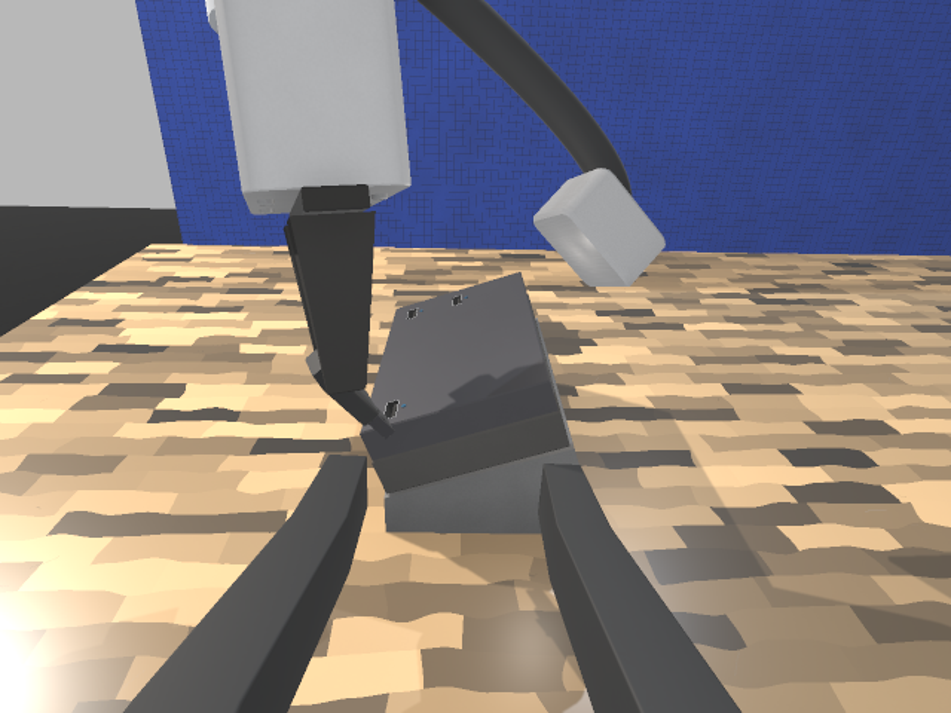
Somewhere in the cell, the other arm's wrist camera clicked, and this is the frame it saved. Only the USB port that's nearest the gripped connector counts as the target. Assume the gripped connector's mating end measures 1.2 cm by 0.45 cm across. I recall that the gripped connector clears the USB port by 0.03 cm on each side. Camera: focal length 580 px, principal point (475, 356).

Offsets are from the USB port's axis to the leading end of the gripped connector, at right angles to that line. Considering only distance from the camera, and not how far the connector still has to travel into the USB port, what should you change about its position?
Move it farther from the camera

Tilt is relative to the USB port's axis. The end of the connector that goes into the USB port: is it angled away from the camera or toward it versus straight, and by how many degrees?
Away from the camera, 11°

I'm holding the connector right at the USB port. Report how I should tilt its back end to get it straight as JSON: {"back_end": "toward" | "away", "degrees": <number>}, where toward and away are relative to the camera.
{"back_end": "away", "degrees": 11}

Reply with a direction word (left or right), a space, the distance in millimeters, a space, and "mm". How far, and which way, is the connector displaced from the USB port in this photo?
left 4.6 mm

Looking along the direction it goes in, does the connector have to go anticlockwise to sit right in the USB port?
No

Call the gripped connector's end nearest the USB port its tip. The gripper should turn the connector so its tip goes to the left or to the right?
So the tip goes to the left.

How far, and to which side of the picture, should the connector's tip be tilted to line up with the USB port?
18° to the left

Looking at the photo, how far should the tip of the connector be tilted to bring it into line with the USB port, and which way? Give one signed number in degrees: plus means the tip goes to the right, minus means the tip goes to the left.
-18°
